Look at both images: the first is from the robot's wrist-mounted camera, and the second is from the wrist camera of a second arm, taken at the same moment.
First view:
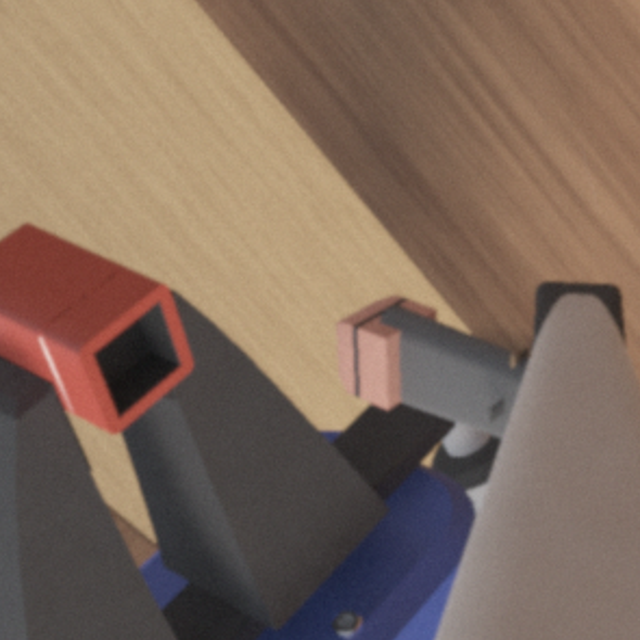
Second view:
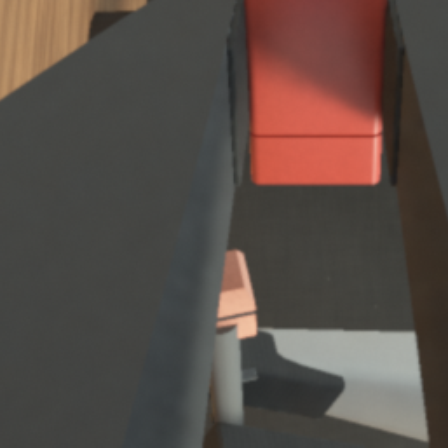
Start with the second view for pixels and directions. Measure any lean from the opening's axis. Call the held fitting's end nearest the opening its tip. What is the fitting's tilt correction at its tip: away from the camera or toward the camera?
The tip needs 4° away from the camera.

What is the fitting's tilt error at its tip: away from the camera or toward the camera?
The tip is off by 4° toward the camera.

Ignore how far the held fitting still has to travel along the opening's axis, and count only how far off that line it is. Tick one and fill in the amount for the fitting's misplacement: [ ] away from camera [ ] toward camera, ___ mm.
Away from camera, 5 mm

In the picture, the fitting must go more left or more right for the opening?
More right

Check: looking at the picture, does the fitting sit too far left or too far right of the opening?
Too far left
